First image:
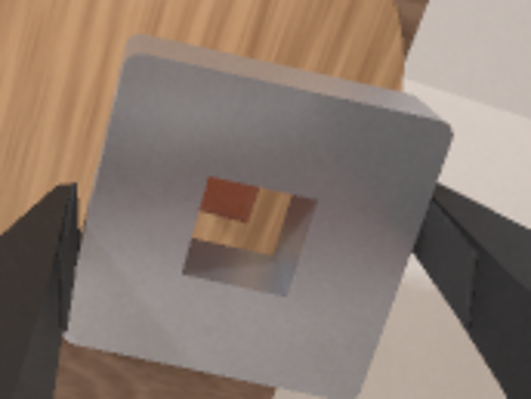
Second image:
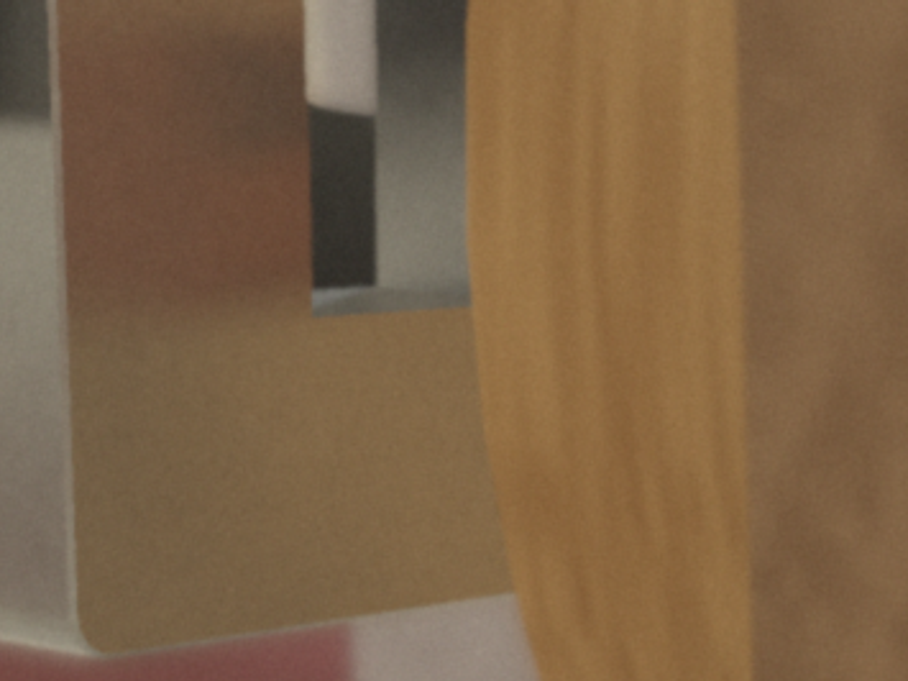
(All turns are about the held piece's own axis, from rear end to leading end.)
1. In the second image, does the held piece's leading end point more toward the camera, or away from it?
toward
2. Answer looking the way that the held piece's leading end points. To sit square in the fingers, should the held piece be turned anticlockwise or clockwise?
anticlockwise
